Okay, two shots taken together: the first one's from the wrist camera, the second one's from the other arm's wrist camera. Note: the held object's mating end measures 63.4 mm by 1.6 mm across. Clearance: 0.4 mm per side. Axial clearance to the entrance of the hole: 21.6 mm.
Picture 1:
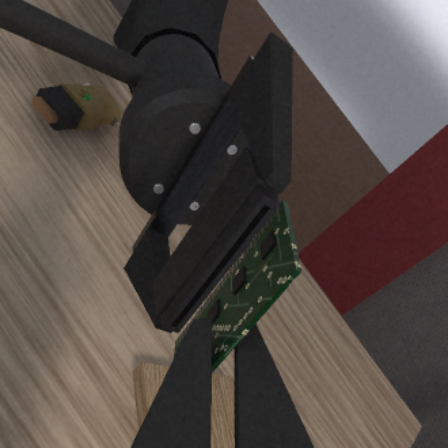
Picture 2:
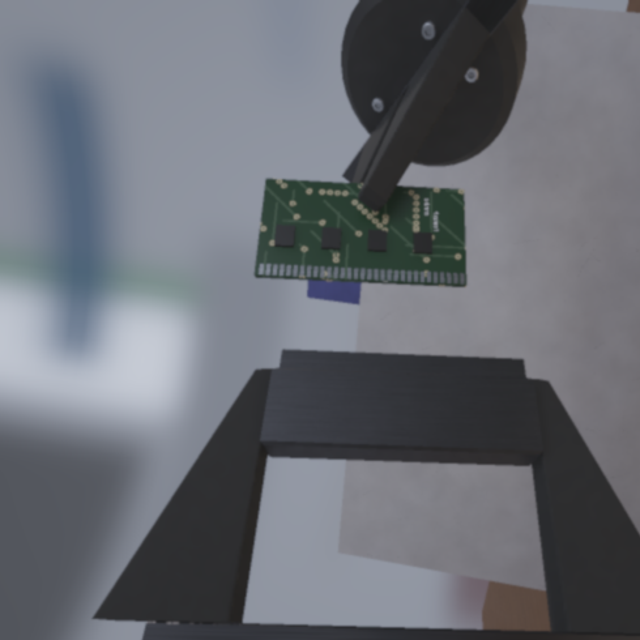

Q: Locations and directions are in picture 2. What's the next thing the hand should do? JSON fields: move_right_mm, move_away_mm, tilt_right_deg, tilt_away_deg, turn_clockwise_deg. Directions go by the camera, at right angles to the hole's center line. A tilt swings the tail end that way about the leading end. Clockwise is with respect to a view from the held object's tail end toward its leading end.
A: {"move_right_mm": 13.3, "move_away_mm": 8.7, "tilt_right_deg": 1, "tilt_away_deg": 11, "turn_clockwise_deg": 1}
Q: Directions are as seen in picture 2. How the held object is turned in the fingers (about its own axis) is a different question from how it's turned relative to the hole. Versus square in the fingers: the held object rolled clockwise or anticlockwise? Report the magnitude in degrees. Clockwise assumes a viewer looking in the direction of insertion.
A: 29° clockwise
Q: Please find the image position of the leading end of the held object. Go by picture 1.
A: (225, 279)
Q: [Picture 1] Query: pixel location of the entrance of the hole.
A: (215, 272)
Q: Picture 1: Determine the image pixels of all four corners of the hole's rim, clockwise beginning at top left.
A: (264, 206), (269, 209), (176, 327), (171, 325)
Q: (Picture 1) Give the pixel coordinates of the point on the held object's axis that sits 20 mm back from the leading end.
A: (225, 319)
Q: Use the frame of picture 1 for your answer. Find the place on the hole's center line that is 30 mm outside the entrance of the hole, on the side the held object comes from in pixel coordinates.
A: (229, 331)
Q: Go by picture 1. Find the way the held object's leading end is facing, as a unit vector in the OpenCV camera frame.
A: [-0.01, -0.67, 0.74]
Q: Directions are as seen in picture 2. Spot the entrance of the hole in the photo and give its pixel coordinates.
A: (402, 360)
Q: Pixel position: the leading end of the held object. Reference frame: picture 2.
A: (361, 281)
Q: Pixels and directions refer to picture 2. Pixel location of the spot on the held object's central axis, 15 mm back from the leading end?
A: (363, 238)
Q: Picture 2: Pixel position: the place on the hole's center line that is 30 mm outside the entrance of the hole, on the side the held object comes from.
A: (404, 281)
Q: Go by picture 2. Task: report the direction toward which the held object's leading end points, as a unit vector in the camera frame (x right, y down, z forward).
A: [-0.02, 0.96, -0.29]
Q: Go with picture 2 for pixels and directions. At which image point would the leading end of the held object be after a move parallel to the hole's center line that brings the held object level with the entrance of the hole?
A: (357, 341)
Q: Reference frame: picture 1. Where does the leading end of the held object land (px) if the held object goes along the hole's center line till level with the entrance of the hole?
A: (215, 238)
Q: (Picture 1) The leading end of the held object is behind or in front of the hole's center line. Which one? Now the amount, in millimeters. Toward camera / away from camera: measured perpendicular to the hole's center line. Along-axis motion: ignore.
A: 15.6 mm in front
